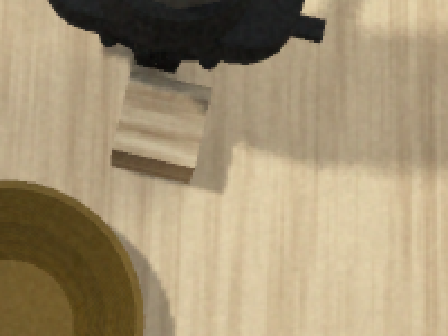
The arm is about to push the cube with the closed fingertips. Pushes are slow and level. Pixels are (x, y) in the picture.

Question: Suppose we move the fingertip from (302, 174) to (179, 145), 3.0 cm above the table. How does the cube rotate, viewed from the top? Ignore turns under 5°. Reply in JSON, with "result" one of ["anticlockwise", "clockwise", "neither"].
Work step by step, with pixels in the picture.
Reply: In the picture, it goes mostly left.
The center of mass is at (160, 128). Projected to the push's height, it's at (161, 122).
The push's line passes below the center of mass.
Pushing left, below the center of mass, turns it clockwise.
Answer: {"result": "clockwise"}
